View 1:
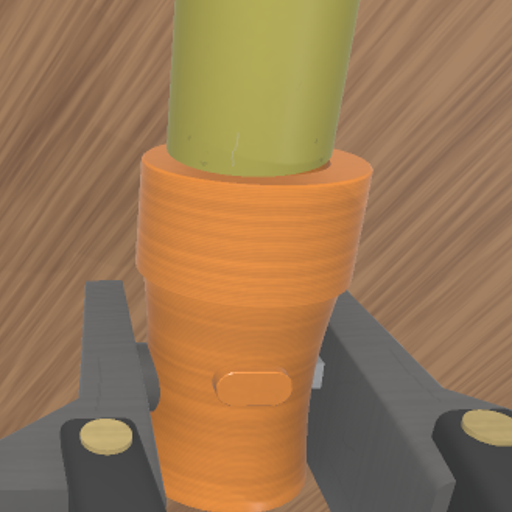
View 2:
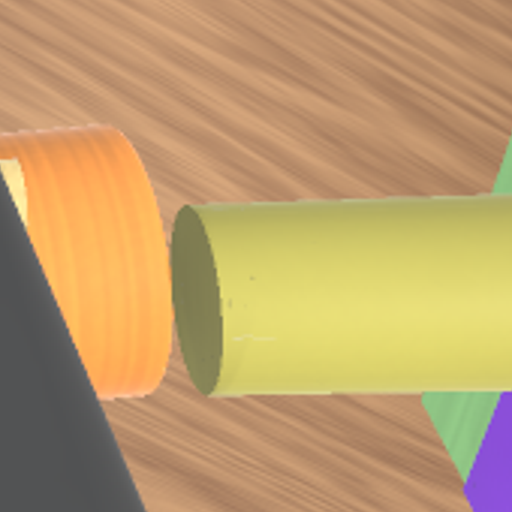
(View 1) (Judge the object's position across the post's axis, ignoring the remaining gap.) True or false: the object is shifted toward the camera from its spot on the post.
False

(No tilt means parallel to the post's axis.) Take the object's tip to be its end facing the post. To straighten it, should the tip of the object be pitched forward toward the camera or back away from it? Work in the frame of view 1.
The tip should be pitched forward toward the camera.

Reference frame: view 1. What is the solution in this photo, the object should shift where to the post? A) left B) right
A

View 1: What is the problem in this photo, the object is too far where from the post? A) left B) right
B
